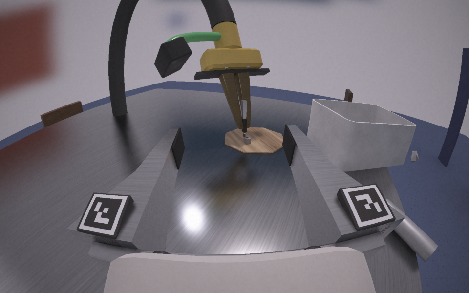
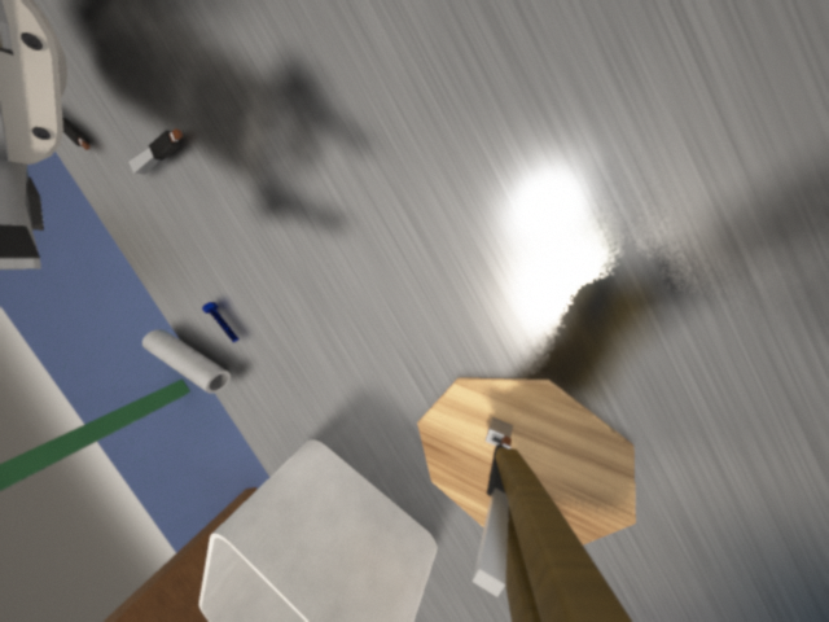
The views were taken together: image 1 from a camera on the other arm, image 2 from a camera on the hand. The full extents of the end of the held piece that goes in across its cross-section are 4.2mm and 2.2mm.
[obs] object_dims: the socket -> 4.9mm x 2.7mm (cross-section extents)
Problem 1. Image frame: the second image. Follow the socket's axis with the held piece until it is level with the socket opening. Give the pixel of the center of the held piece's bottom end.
(507, 438)

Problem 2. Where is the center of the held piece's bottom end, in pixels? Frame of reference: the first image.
(244, 136)

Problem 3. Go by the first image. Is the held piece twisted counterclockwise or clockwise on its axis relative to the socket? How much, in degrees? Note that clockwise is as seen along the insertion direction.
Unclear from this view: somewhere between 24° clockwise and 15° counterclockwise. A closer look or another angle would help.

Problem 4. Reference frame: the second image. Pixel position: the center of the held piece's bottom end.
(507, 438)

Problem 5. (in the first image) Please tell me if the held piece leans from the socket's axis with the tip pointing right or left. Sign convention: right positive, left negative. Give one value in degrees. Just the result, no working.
2

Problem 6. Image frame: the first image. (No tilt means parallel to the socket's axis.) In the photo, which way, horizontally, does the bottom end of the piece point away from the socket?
Right

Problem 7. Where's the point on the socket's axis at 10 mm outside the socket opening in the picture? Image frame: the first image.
(247, 131)

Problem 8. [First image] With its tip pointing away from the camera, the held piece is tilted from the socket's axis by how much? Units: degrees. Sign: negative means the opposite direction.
0

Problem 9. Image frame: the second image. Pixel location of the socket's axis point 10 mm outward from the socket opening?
(493, 457)

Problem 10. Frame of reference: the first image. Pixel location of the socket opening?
(247, 137)

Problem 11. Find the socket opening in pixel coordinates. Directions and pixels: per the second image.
(497, 440)

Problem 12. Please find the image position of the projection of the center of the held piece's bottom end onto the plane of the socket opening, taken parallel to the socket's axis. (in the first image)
(244, 136)

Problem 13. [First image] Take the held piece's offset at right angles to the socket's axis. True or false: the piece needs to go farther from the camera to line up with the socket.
False

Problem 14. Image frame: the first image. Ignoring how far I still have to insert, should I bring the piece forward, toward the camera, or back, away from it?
I should bring it forward.

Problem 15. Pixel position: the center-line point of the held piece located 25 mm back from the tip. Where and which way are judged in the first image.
(244, 120)

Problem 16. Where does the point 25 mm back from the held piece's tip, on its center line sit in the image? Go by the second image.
(500, 487)
